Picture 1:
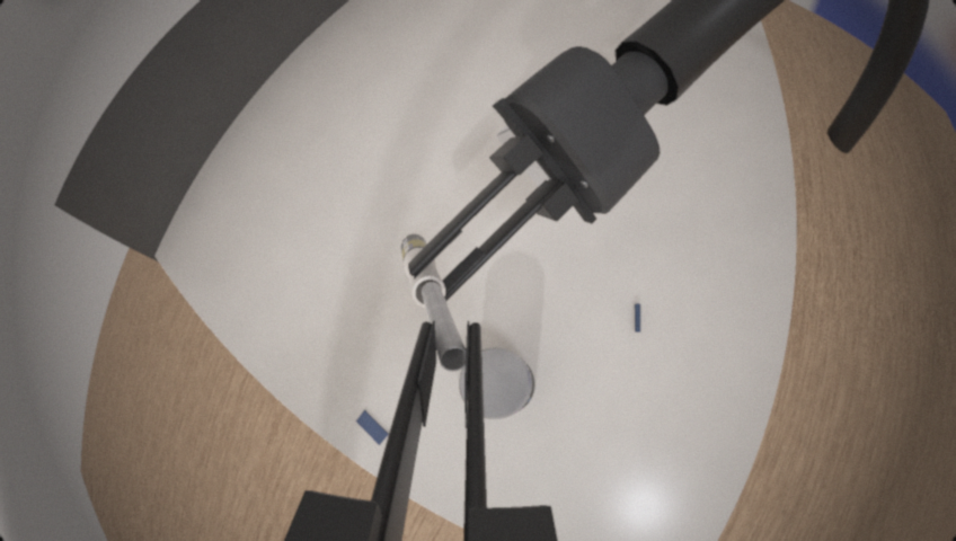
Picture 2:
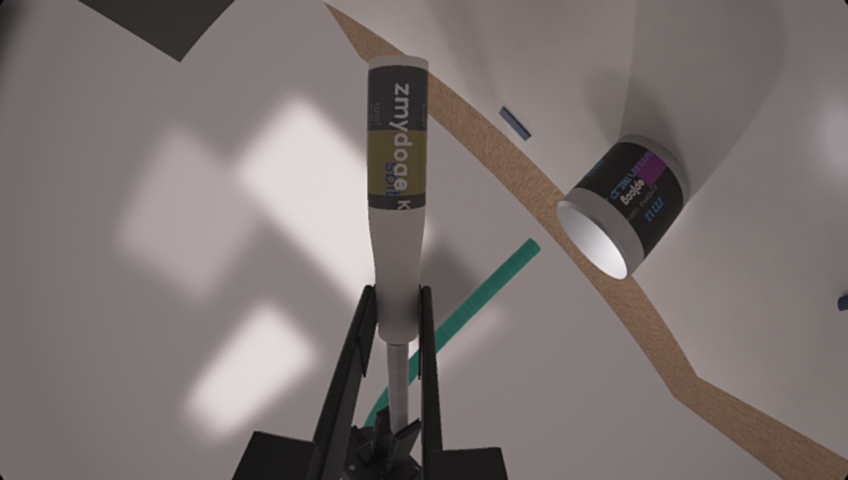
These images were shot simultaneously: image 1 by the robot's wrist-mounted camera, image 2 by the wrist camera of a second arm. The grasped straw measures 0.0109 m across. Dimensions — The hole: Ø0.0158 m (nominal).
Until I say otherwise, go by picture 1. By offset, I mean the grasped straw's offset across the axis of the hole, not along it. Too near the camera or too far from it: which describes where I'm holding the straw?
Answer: Too near the camera.
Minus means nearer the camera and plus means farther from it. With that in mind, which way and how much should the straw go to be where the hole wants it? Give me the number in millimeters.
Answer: +1.2 mm
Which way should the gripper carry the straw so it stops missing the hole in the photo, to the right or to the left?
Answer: It should carry it to the left.
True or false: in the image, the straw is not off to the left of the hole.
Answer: True
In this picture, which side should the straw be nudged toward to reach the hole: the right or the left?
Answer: It should be nudged toward the left.
